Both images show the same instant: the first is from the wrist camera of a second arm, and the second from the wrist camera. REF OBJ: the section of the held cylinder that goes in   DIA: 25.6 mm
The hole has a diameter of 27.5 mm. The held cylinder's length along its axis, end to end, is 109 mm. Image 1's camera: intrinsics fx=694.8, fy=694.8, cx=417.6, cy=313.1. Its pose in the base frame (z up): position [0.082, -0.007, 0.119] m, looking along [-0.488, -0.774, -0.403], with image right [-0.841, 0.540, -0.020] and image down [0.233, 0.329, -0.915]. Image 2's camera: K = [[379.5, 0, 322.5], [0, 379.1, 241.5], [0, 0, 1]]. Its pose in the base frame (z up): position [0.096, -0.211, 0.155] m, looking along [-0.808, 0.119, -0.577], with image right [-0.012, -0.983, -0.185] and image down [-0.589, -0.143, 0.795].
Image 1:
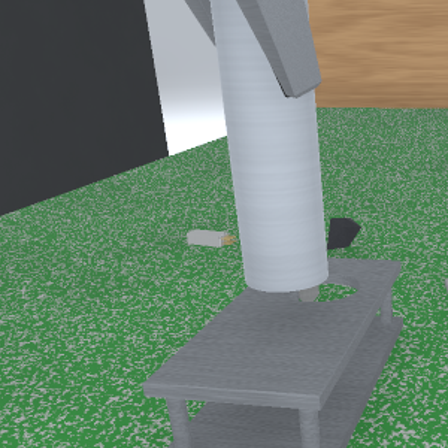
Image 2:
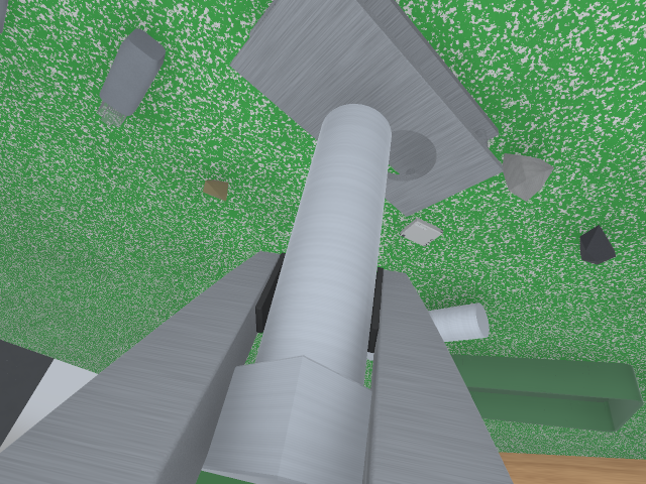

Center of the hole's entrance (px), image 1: (321, 287)
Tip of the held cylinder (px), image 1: (287, 277)
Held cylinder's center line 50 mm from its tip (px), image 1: (270, 111)
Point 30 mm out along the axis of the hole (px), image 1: (315, 204)
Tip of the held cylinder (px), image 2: (355, 134)
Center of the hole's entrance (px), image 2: (402, 157)
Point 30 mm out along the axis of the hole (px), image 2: (397, 210)
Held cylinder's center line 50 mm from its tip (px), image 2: (334, 246)
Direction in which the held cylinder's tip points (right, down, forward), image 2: [0.17, -0.80, 0.57]
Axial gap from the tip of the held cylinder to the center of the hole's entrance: 13.9 mm
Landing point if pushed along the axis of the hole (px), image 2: (360, 112)
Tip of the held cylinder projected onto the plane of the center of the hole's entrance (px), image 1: (291, 318)
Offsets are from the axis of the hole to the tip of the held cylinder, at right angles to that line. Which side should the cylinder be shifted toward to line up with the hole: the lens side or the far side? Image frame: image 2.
the far side
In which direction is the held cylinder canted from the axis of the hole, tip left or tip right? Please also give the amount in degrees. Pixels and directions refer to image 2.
Left, 1°
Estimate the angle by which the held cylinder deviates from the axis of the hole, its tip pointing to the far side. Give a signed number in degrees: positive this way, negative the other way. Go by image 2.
0
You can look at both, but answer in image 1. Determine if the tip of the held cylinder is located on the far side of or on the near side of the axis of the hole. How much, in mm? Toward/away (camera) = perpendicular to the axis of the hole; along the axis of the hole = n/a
Near side, 25.2 mm
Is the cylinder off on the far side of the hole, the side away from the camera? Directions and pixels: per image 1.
No
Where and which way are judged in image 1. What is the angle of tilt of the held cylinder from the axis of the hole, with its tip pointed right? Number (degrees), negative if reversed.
0
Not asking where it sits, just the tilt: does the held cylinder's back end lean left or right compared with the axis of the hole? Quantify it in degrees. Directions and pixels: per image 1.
0°
